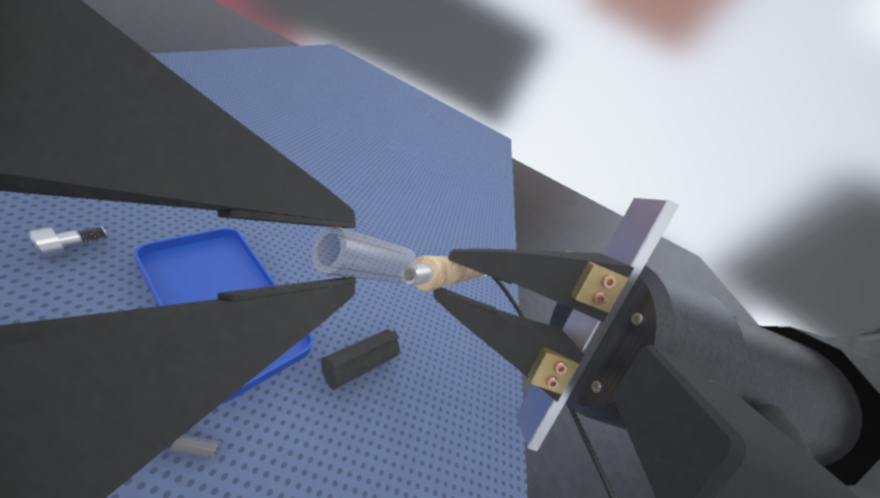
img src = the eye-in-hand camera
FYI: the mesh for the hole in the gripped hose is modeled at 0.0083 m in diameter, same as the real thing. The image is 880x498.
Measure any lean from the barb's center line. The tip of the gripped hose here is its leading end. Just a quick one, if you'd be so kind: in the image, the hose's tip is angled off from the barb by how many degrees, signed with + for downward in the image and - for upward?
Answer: +9°
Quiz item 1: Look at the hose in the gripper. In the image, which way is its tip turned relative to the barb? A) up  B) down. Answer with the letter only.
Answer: B
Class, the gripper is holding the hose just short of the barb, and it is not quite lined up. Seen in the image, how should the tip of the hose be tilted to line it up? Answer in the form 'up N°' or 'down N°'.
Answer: up 9°
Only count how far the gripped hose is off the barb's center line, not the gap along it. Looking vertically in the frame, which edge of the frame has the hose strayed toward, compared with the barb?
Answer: The top edge
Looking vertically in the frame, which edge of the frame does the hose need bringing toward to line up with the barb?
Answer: The bottom edge
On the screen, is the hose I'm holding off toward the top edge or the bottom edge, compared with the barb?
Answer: top
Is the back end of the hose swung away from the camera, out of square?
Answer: Yes
